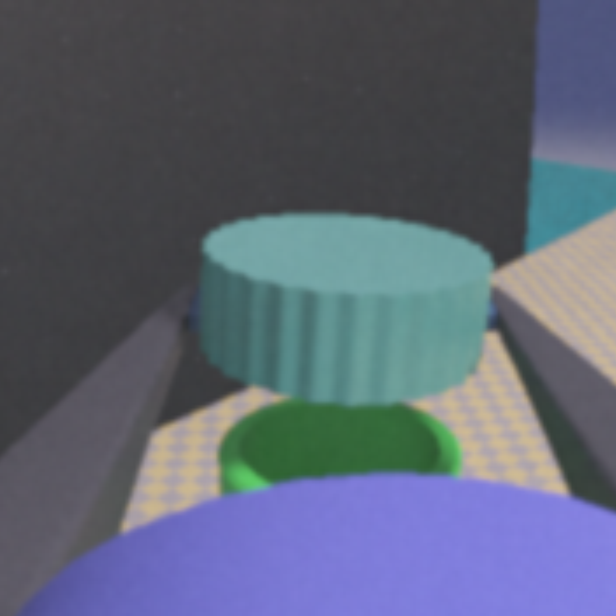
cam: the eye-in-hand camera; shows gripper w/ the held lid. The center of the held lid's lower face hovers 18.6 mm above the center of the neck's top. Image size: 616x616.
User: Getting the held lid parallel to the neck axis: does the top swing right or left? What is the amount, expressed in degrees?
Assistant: left, 3°

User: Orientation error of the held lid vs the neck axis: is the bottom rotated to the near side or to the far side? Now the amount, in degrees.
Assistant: near side, 2°

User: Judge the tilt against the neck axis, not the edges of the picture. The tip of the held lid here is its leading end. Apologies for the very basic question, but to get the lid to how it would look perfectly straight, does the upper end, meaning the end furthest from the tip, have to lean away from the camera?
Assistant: No

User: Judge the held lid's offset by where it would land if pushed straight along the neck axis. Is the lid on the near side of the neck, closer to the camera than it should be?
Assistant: No

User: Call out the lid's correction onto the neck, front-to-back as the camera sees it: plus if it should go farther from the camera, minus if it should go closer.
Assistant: -4.5 mm

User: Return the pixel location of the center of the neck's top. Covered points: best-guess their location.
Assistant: [340, 444]

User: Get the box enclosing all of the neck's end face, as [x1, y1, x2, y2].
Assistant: [222, 393, 457, 509]

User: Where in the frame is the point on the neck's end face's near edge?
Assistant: [339, 509]

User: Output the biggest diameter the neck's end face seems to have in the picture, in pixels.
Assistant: 235 px

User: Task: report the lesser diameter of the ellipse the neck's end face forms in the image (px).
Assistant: 116 px

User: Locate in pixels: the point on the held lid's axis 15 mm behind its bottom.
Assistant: [346, 266]

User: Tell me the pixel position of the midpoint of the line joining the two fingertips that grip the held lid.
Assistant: [341, 294]

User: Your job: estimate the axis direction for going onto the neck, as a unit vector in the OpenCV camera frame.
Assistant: [0.00, 0.97, 0.24]

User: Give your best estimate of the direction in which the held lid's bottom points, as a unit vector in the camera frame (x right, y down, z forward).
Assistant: [-0.06, 0.97, 0.22]

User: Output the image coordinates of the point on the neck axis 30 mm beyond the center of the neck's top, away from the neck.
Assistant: [342, 294]

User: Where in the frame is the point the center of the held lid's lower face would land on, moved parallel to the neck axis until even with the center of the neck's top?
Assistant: [340, 433]

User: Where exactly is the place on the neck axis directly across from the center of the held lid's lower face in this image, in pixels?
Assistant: [341, 354]
